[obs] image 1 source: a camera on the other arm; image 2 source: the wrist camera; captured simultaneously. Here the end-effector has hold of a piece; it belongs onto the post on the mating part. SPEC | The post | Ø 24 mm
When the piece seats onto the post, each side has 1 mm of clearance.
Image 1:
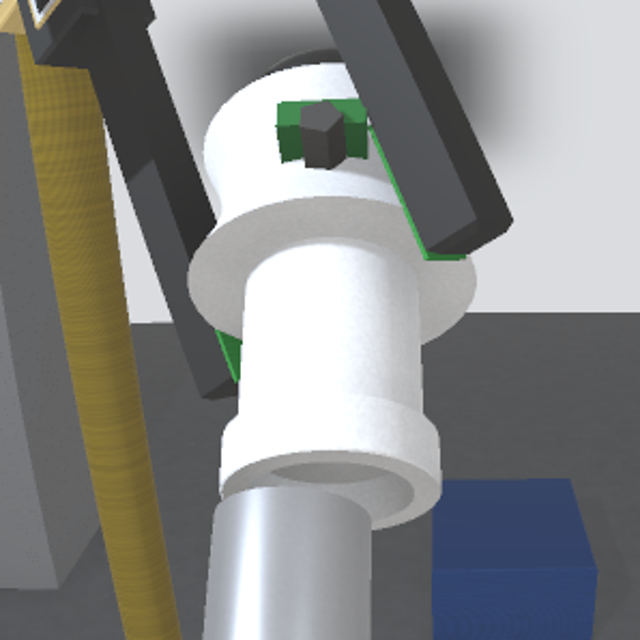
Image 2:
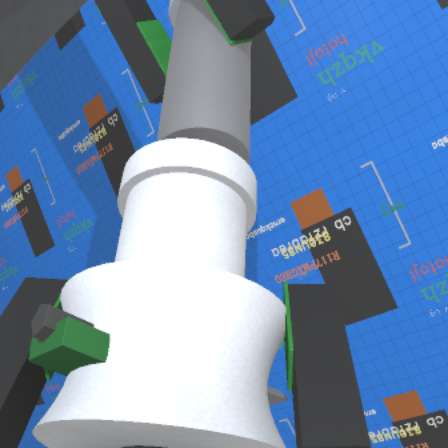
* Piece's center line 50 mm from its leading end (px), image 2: (169,370)
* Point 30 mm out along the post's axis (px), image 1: (303,356)
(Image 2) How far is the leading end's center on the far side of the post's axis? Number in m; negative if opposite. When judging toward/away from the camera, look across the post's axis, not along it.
0.0049
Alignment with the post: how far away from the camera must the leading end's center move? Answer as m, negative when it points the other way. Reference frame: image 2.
-0.0049
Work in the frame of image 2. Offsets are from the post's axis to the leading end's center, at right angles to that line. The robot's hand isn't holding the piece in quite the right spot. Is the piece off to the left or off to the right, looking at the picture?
It's off to the left.
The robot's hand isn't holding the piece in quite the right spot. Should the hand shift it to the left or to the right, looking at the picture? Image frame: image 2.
It should shift it to the right.
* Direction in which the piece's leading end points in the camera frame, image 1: [0.03, 0.92, -0.39]
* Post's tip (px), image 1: (292,521)
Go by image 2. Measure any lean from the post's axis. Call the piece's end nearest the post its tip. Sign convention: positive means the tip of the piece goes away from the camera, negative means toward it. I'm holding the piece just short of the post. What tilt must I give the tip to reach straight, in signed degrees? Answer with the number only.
-4
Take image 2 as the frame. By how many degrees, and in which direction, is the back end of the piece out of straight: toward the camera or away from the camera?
4°, toward the camera
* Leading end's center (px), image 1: (330,496)
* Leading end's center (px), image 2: (189,183)
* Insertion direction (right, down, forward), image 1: [0.00, 0.89, -0.45]
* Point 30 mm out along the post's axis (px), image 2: (195,264)
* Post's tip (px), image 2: (202,158)
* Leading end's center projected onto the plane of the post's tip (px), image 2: (191,169)
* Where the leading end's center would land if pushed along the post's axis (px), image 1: (329,524)
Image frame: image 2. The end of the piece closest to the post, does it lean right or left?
It leans right.
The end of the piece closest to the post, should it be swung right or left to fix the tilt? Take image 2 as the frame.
It should be swung left.
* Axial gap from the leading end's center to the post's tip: 0.0047 m
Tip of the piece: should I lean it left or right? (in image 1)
Left.
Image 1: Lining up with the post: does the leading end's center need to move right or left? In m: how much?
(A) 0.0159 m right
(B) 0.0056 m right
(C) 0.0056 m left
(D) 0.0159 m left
C
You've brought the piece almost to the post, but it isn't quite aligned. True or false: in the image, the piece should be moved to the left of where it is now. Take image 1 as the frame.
True
